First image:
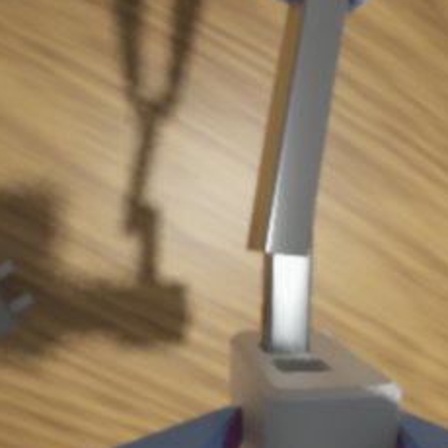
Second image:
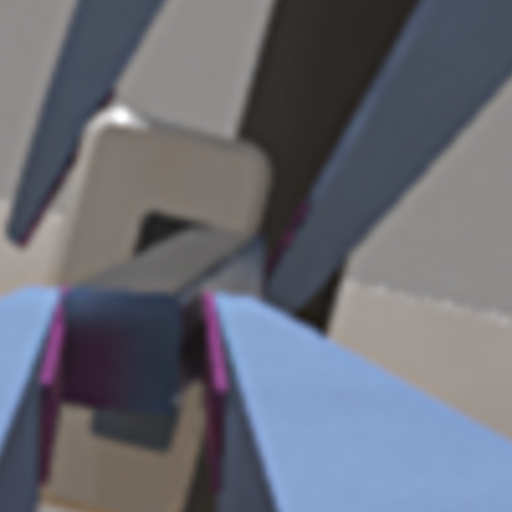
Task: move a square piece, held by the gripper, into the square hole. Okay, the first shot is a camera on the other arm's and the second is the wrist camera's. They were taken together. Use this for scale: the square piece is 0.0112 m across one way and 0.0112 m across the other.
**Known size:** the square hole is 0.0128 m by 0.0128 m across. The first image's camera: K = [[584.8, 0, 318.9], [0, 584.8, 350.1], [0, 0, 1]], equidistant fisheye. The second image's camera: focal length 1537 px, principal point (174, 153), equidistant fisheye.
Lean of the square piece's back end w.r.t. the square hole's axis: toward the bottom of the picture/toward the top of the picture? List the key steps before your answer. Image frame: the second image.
Leading end at (223, 268)
50 mm back along its center line: (167, 312)
If it were straight, that would be at (240, 288)
The difference has a component of 24.7 px toward the bottom of the picture
At about 9.17 px/mm, that's 24.7 / 9.17 = 2.7 mm
Its back end leans asin(2.7 / 50) = 3° that way, so its leading end points toward the top of the picture
Answer: down
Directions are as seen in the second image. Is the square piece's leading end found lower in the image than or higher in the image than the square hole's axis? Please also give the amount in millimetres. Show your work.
Leading end at (223, 268), square hole at (173, 257)
Gap along the axis ≈ 26.0 mm
Pushed straight in, it lands at (217, 261)
Its miss has a component of 4.5 px toward the bottom of the picture
Scale that way ≈ 6.33 px/mm
Offset = 4.5 / 6.33 = 0.7 mm
Answer: 0.7 mm lower
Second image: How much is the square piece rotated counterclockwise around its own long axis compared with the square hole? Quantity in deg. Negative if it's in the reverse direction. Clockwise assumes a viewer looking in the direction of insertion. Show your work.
Across its leading end, its midline runs from (221, 307) to (225, 229)
Matched to the square hole, that would run from (213, 306) to (233, 230)
So it's rolled about 12° counterclockwise
Answer: 12
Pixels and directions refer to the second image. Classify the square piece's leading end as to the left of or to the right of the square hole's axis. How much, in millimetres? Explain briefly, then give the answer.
Leading end at (223, 268), square hole at (173, 257)
Gap along the axis ≈ 26.0 mm
Pushed straight in, it lands at (217, 261)
Its miss has a component of 44.1 px right
Scale that way ≈ 6.34 px/mm
Offset = 44.1 / 6.34 = 7.0 mm
Answer: 7.0 mm right
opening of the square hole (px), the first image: (301, 364)
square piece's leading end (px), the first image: (276, 253)
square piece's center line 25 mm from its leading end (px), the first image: (293, 145)
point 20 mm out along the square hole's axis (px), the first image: (304, 280)
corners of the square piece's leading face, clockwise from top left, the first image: (244, 249), (263, 249), (309, 258), (288, 257)
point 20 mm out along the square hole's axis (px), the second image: (173, 261)
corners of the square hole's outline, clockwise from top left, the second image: (144, 207), (222, 228), (202, 306), (123, 285)
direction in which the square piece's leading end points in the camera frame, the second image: [0.15, -0.02, 0.99]
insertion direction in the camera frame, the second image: [-0.01, 0.03, 1.00]
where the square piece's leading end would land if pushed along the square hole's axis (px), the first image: (273, 367)
